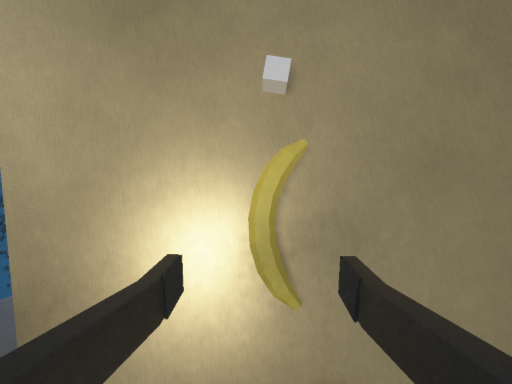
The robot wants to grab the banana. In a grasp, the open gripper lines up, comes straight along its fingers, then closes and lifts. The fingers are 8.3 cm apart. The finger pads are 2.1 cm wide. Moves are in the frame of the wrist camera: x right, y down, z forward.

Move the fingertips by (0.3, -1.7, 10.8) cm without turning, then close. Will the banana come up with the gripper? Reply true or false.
true

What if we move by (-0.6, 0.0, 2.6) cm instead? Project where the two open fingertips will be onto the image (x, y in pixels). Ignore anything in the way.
(185, 259) and (316, 261)

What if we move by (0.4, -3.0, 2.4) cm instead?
(200, 212) and (332, 213)

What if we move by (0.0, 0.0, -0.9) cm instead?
(177, 278) and (345, 280)

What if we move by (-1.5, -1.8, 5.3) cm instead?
(183, 226) and (294, 227)

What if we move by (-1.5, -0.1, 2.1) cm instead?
(168, 261) and (303, 262)

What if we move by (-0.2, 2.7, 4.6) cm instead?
(199, 289) and (315, 291)

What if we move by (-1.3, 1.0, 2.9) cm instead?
(176, 273) and (303, 274)

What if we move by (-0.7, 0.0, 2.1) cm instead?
(181, 262) and (316, 263)
